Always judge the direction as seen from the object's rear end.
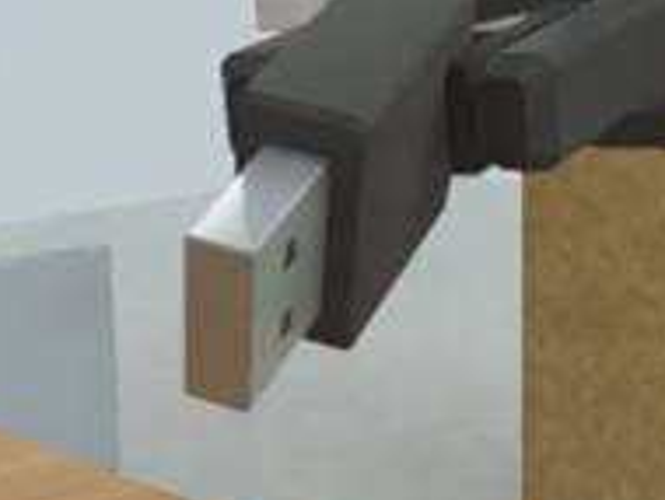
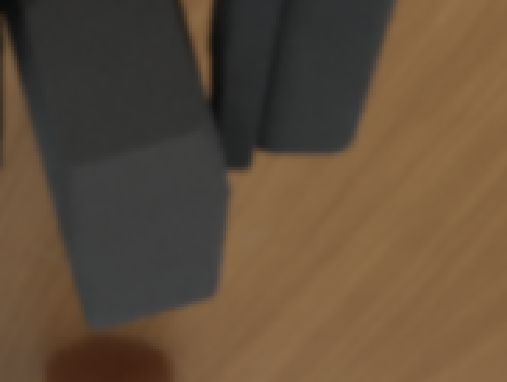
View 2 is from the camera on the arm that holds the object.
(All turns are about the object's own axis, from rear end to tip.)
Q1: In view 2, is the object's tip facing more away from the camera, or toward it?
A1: Away
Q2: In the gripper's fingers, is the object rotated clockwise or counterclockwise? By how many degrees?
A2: Counterclockwise, 15°
